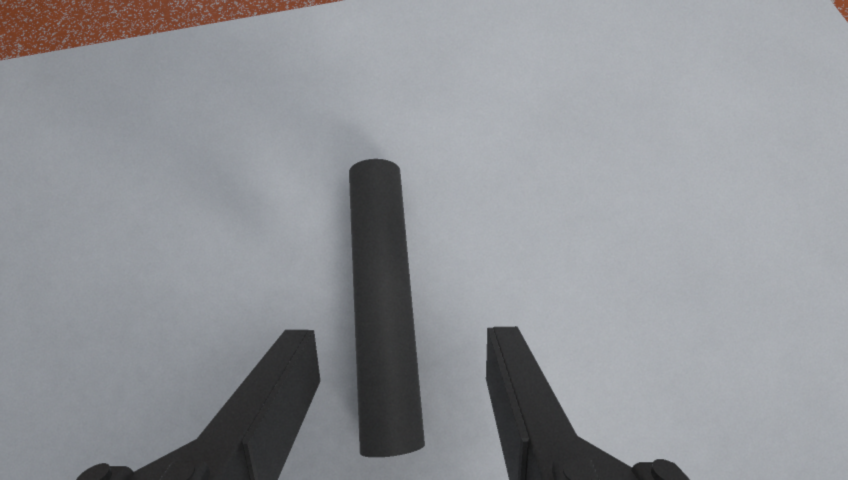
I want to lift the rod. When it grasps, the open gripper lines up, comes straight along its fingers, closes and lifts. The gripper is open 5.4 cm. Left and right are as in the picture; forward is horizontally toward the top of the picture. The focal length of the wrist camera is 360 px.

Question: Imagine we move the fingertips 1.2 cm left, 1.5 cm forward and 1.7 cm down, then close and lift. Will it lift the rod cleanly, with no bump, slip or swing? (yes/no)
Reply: no

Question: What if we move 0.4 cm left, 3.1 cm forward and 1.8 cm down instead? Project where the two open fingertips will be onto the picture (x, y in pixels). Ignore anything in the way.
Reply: [327, 273] and [464, 271]

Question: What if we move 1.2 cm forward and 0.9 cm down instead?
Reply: [328, 320] and [480, 318]

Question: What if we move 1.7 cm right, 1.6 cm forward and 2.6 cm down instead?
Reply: [383, 314] and [517, 312]

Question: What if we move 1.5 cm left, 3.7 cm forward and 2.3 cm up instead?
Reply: [254, 224] and [437, 220]

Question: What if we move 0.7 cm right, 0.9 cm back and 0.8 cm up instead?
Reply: [329, 389] and [515, 387]

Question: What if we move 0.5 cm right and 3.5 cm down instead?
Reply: [356, 356] and [487, 354]

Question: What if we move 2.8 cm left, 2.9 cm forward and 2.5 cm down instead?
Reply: [275, 283] and [405, 281]
